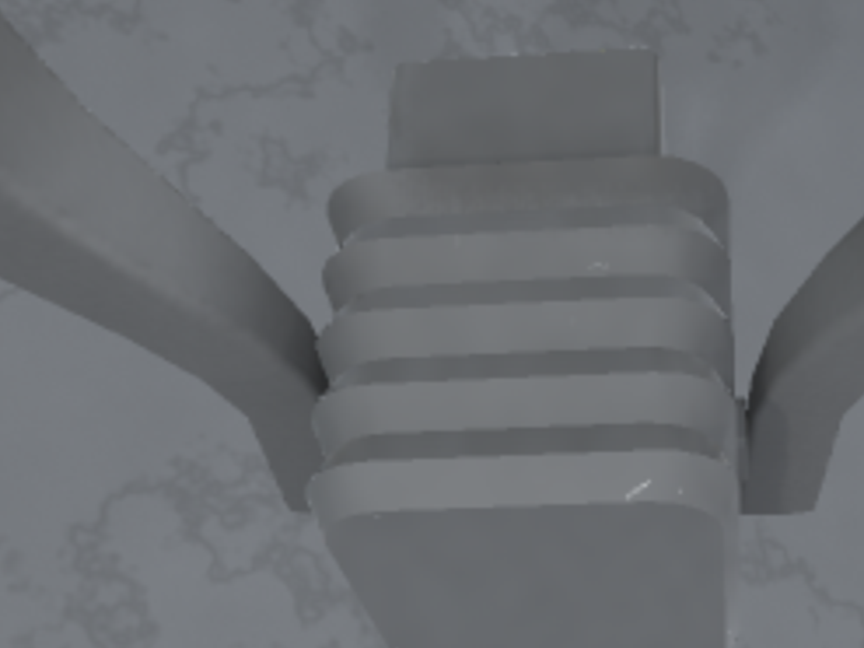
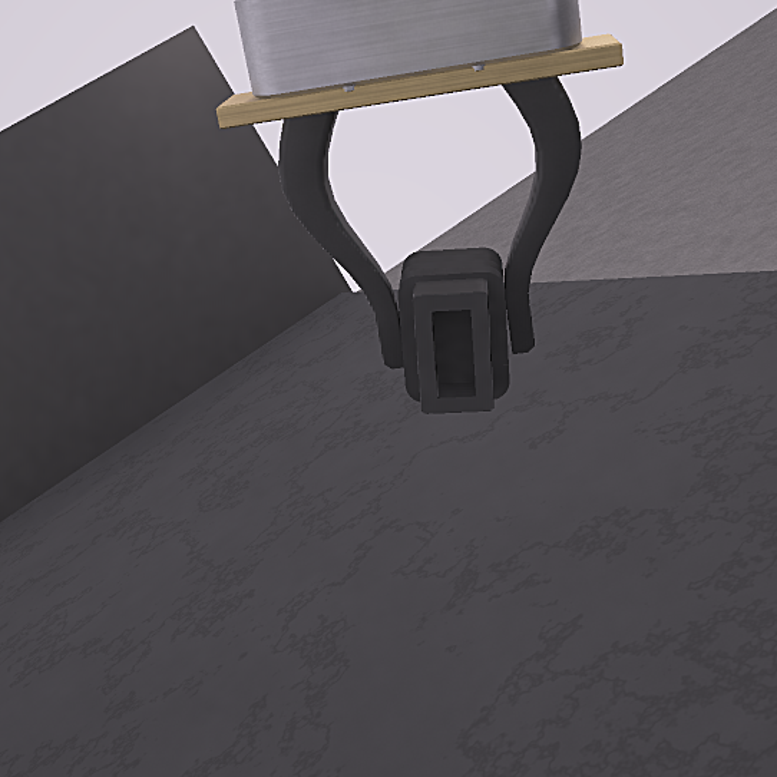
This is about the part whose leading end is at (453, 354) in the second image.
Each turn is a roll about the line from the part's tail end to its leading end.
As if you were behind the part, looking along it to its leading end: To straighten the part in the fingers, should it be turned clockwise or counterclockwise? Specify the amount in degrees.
5° clockwise

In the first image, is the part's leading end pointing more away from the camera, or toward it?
away
